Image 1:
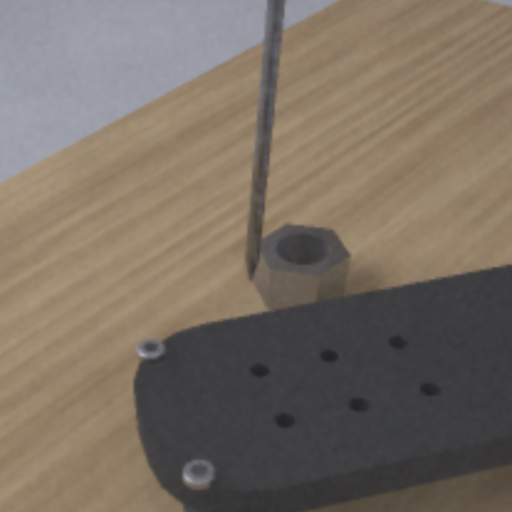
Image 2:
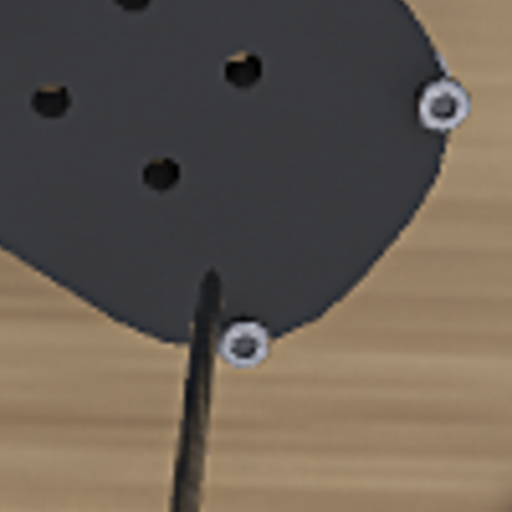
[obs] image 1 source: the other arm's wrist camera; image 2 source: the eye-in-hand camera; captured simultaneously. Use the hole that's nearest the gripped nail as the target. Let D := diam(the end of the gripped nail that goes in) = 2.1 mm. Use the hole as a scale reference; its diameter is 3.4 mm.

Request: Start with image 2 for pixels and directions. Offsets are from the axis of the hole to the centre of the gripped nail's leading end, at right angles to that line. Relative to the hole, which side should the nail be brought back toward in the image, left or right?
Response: Left
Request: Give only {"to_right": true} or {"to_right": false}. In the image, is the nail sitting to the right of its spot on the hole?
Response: {"to_right": true}
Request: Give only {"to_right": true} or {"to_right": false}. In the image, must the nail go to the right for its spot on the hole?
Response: {"to_right": false}
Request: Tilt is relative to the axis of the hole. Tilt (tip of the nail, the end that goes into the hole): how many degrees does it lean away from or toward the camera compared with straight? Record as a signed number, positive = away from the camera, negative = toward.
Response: -2.3°
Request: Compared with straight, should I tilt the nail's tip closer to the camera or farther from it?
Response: Farther from the camera.
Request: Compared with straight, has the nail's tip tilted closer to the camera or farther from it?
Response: Closer to the camera.
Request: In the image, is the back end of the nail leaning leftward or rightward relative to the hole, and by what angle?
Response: Leftward, 9.8°
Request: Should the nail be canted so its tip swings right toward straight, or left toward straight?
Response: Left
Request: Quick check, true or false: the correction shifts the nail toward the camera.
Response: True
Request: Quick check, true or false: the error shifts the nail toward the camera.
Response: False
